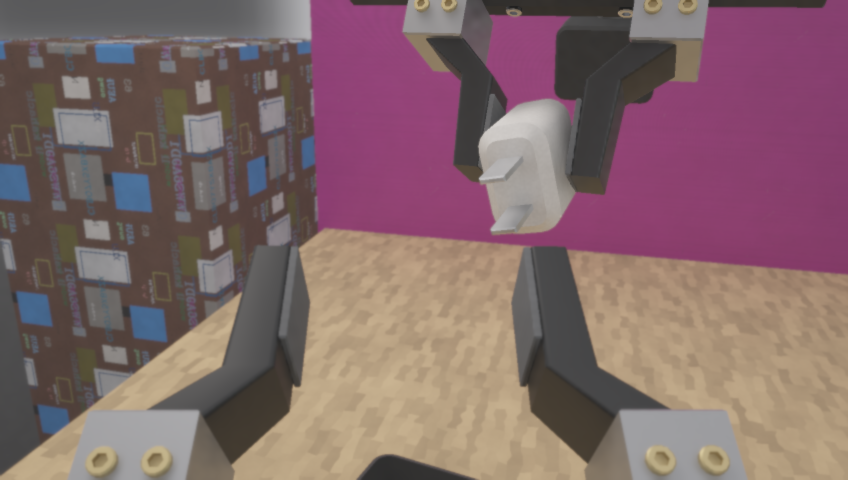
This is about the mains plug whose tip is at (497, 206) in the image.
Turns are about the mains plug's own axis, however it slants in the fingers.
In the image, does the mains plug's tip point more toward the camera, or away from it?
Toward
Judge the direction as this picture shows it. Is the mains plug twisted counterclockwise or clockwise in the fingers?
Counterclockwise
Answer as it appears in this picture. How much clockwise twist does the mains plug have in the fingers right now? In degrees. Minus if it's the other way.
-13
